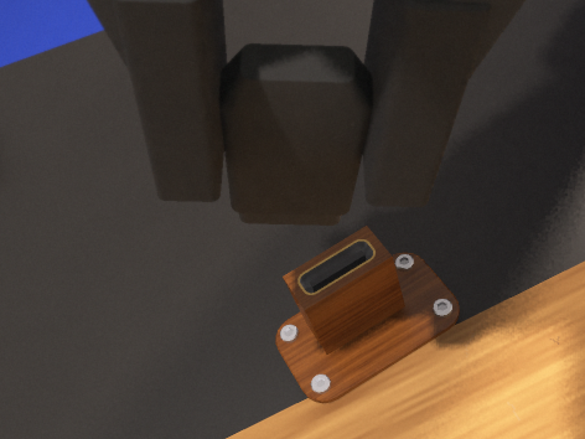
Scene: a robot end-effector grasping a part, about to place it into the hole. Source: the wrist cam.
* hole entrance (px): (336, 266)
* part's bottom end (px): (289, 210)
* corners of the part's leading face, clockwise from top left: (239, 195), (340, 198), (340, 226), (238, 223)
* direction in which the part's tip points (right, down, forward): [-0.03, 0.39, 0.92]
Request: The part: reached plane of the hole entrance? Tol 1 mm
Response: no
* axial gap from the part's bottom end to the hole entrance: 45 mm
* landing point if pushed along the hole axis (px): (335, 316)
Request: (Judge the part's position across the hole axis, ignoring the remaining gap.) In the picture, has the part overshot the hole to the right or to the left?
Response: It has overshot to the left.
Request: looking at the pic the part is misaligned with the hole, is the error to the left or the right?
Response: to the left
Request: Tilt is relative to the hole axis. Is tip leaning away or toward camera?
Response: away
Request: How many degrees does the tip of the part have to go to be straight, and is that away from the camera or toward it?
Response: 15.9°, toward the camera
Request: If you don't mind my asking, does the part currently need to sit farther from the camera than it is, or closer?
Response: farther
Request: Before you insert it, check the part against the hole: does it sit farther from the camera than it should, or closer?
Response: Closer
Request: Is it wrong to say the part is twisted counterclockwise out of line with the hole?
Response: Yes
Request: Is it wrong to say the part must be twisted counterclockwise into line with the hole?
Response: No
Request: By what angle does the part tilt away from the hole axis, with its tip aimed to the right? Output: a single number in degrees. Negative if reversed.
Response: -12.5
